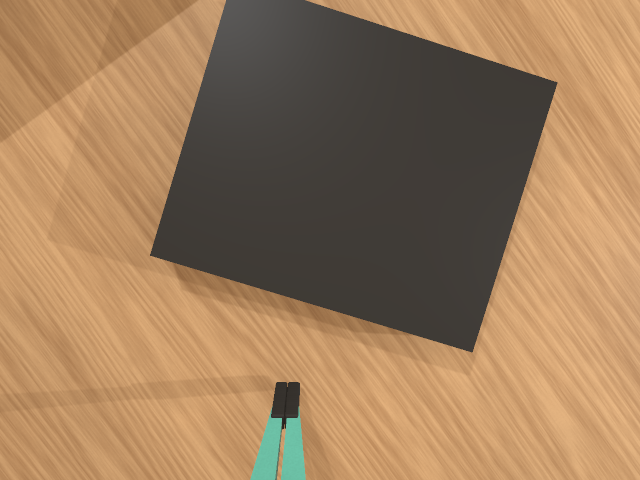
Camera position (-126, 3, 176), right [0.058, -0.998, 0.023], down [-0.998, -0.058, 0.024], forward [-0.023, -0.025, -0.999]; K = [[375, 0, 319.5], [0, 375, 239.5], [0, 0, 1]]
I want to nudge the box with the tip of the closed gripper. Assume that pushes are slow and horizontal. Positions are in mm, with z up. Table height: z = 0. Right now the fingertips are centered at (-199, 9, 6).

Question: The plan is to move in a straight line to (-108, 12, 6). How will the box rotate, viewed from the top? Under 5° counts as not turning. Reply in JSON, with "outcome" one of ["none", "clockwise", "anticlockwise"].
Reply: {"outcome": "clockwise"}

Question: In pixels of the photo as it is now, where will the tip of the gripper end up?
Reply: (293, 189)

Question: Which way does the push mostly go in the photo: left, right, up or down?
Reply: up

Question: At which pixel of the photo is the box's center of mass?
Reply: (352, 172)

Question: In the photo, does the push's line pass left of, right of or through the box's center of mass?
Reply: Left of it
